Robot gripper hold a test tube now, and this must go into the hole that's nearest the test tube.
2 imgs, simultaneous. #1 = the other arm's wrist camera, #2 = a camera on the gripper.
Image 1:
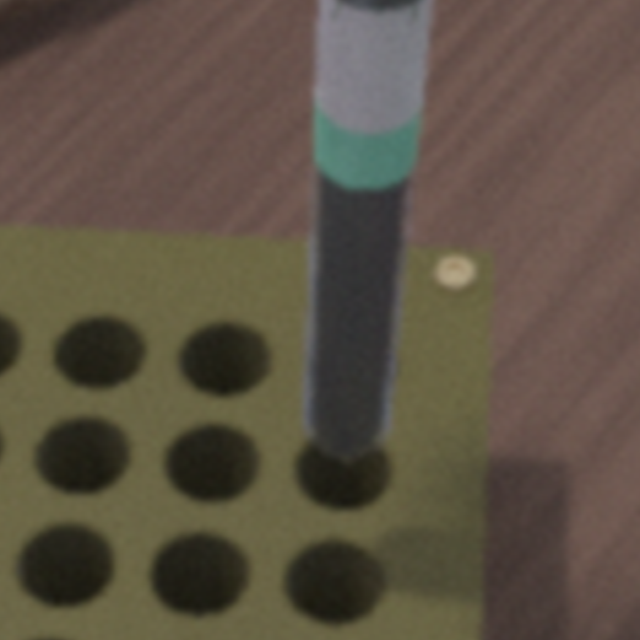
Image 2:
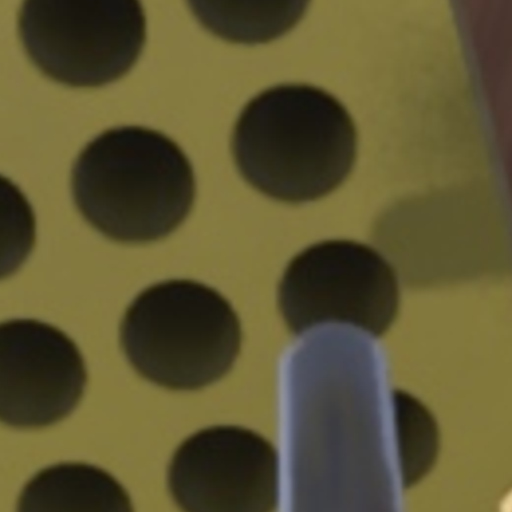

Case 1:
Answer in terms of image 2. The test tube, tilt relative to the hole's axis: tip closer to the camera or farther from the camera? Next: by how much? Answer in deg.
closer, 1 degree
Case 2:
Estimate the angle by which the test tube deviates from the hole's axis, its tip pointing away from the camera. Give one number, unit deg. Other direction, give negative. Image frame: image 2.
-1
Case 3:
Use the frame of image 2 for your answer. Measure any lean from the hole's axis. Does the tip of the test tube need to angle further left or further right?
Further right
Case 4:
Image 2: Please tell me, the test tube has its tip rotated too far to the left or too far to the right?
Too far to the left.
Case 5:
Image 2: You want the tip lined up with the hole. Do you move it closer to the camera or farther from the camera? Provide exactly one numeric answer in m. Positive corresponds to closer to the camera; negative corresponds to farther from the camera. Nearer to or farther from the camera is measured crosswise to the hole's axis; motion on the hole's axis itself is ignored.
-0.004
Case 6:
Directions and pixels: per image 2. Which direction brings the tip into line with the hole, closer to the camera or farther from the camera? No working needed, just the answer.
farther
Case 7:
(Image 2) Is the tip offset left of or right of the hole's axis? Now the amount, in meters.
0.000 m
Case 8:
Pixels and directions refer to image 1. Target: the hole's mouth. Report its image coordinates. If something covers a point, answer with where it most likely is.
(335, 581)
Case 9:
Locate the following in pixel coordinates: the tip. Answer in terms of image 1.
(346, 426)
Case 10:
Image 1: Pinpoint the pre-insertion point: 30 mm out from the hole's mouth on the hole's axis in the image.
(336, 451)
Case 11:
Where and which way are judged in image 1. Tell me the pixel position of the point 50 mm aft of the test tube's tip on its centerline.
(364, 155)
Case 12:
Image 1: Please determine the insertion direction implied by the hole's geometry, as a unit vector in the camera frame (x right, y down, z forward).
[0.00, 0.56, 0.83]
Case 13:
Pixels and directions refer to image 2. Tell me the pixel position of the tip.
(333, 368)
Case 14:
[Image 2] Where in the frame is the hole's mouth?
(339, 298)
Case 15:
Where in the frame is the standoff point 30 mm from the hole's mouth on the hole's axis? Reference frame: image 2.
(335, 411)
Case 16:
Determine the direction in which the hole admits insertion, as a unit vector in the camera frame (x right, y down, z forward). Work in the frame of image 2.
[0.02, -0.40, 0.92]
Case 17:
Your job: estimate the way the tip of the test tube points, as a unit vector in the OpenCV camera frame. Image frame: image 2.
[-0.02, -0.41, 0.91]
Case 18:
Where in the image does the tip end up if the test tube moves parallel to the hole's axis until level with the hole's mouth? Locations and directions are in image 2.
(337, 261)
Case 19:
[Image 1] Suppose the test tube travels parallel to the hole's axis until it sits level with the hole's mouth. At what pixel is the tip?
(344, 554)
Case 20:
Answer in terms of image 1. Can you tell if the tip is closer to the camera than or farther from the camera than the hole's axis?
farther
